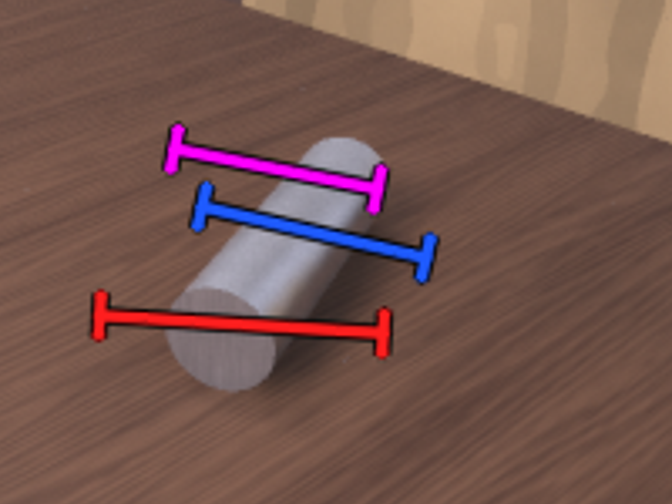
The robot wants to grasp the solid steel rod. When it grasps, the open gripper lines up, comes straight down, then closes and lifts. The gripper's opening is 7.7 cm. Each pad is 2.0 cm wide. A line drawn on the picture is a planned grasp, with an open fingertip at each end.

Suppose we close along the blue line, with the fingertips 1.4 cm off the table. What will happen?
It's held firmly, and lifts cleanly.
